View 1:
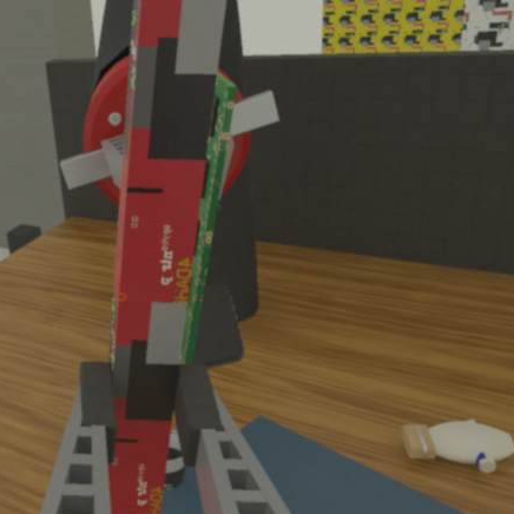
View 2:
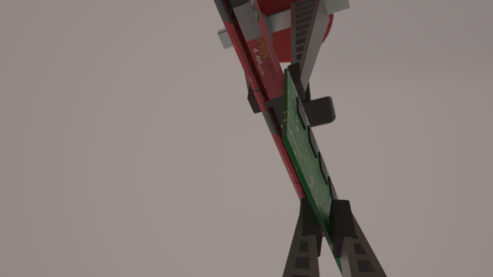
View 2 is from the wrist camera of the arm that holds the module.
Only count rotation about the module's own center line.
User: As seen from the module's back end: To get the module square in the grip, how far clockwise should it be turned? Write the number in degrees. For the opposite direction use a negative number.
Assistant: +23.7
